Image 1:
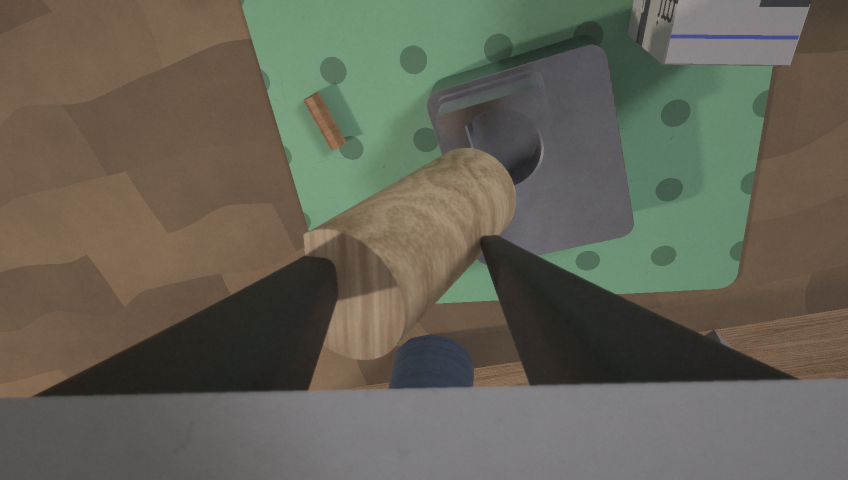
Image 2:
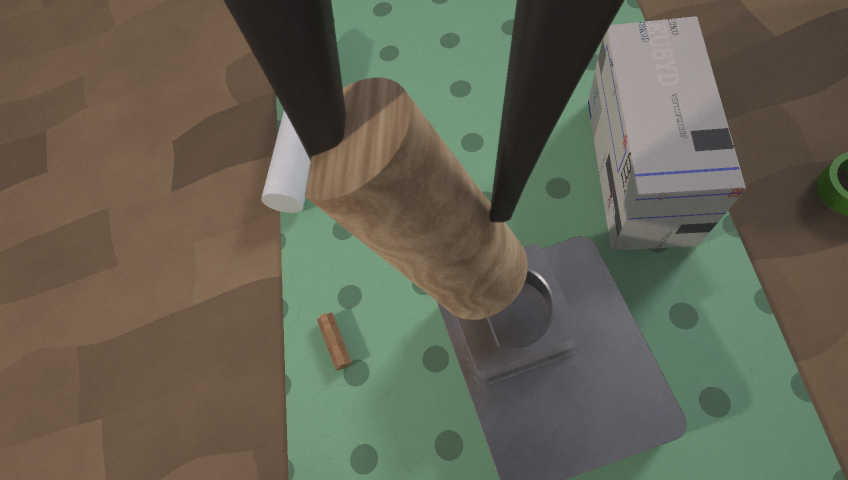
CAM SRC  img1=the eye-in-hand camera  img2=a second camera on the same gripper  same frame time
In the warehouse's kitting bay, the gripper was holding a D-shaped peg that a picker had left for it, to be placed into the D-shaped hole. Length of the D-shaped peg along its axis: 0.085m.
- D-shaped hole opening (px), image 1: [499, 151]
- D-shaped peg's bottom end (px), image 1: [469, 195]
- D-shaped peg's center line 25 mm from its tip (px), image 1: [441, 217]
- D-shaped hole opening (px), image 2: [509, 304]
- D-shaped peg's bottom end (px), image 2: [479, 272]
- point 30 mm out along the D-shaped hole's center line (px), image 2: [510, 282]
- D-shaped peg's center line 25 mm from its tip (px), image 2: [450, 242]
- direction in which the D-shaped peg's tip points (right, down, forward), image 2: [0.47, 0.45, 0.76]
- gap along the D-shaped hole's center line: 45 mm
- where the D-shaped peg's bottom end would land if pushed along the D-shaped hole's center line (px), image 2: [483, 307]
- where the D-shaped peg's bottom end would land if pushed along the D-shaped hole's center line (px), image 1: [473, 152]

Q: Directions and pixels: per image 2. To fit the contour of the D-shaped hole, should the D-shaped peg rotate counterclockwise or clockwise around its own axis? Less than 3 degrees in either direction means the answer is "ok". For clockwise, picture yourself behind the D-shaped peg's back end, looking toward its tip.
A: counterclockwise

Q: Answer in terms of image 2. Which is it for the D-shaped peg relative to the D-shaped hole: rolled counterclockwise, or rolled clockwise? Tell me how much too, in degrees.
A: 18 degrees clockwise

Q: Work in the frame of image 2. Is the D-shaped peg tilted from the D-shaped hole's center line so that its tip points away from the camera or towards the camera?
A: towards

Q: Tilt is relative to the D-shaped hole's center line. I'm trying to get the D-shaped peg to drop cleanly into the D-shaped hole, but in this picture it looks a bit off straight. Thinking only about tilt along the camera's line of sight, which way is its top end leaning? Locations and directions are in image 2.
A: Away from the camera

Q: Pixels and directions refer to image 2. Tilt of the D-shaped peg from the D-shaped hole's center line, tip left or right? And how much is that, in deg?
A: 21 degrees right

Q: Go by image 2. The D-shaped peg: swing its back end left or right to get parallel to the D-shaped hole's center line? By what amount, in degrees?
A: 21 degrees right

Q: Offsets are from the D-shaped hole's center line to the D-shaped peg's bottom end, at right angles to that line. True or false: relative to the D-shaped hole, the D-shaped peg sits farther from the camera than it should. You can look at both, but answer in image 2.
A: False

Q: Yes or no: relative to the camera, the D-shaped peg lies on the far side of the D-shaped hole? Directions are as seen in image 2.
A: No
